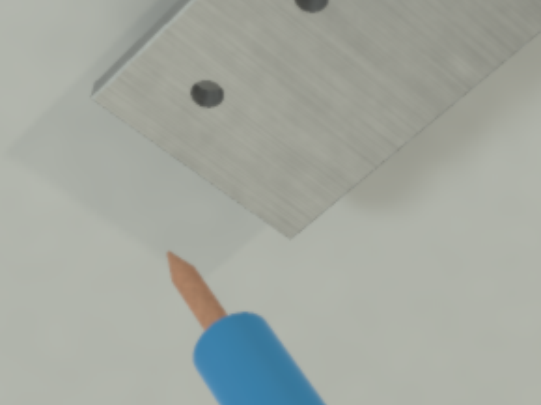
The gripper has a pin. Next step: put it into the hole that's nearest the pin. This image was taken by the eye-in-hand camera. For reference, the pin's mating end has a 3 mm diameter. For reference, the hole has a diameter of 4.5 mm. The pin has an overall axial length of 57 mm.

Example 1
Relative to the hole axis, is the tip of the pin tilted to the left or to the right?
left
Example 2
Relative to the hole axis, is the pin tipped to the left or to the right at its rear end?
right
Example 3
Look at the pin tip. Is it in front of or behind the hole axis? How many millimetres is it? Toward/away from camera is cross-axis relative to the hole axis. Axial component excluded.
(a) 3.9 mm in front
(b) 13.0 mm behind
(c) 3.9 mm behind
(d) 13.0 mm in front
a
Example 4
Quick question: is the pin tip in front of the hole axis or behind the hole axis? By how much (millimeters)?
in front, 3.9 mm
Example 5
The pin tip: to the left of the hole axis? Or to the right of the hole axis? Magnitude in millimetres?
left, 1.1 mm
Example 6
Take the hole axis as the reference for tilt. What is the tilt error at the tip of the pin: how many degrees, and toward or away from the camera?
7.9° away from the camera
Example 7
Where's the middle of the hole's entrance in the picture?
[207, 94]
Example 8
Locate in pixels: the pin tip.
[168, 252]
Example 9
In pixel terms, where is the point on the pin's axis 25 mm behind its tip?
[260, 388]
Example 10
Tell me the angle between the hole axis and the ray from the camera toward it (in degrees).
35.7°
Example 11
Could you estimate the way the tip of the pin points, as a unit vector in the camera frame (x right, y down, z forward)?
[-0.49, -0.54, 0.68]
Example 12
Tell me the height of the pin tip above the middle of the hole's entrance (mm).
37.4 mm
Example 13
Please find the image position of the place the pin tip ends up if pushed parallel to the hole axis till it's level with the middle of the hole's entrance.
[203, 68]
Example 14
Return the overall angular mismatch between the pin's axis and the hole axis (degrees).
29.3°
